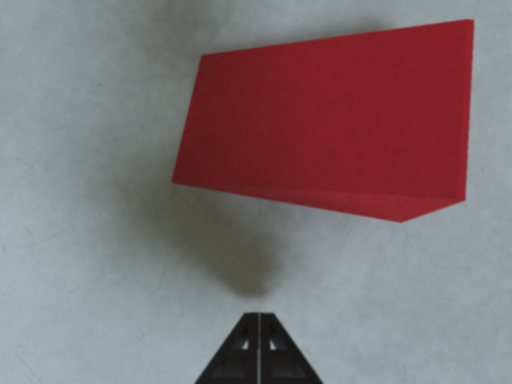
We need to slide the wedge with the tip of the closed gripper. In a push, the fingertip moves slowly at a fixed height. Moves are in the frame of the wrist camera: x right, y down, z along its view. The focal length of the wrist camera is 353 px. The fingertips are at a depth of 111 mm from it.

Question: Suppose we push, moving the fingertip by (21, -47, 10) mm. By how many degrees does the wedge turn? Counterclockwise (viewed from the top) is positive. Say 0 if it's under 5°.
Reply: 0
